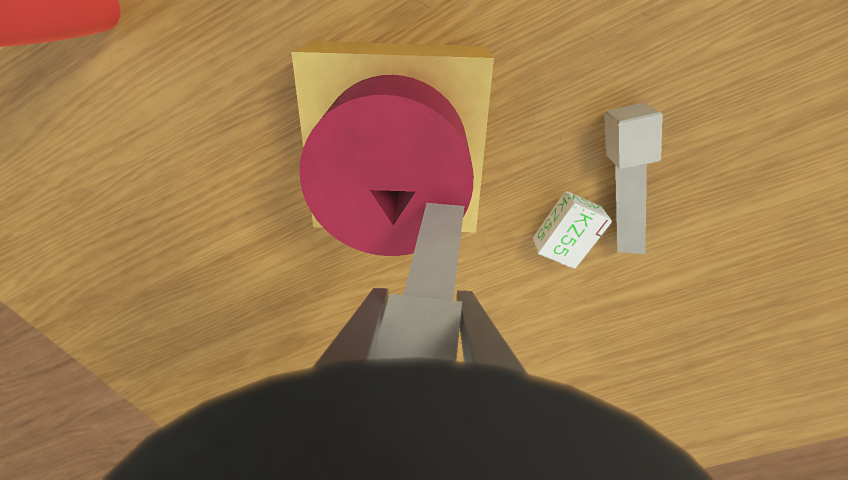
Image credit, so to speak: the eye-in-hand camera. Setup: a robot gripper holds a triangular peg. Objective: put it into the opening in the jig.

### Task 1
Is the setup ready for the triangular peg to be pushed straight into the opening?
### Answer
Not yet. Tilt the triangular peg's rear end 7° right and 5° toward the camera, pivoting on its tip. Shift the triangular peg 23.7 mm left and 1.6 mm toward the camera. Then slide it straight in.

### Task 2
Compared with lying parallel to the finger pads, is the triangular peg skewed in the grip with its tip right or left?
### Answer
right

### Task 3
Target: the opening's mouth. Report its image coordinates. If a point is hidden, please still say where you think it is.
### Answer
(392, 202)

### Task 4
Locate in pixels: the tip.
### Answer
(444, 213)

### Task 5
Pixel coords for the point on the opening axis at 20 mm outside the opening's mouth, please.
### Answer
(389, 224)

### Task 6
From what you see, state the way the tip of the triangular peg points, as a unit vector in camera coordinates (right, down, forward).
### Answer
[0.14, -0.59, 0.80]

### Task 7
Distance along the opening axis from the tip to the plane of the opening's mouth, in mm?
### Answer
4.4 mm

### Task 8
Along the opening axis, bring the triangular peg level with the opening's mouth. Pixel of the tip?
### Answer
(444, 209)
